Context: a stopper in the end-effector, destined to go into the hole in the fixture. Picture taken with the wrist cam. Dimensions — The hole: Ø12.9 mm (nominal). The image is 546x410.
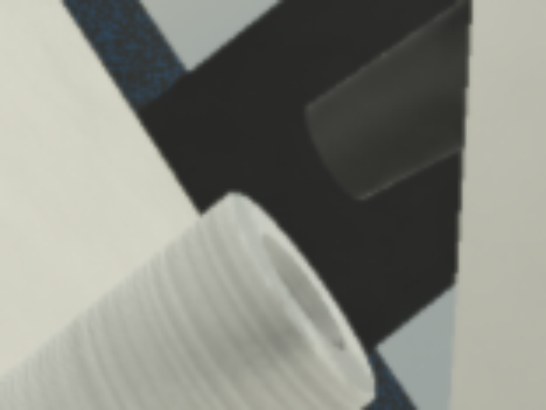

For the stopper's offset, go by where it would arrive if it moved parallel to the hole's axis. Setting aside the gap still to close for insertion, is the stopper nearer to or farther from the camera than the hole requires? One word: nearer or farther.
nearer
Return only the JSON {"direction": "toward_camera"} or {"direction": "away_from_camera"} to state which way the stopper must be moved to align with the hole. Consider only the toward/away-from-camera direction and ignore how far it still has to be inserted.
{"direction": "away_from_camera"}
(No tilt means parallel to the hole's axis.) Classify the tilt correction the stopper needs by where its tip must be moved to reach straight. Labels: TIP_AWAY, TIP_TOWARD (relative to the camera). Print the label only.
TIP_TOWARD
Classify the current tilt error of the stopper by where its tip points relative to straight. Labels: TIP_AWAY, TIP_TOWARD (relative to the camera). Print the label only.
TIP_AWAY
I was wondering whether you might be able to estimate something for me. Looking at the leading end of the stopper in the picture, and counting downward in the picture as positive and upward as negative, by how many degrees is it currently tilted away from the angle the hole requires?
-7°
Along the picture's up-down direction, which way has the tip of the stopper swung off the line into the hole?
Upward
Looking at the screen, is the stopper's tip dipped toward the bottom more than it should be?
No
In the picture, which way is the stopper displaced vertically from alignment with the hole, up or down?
Up
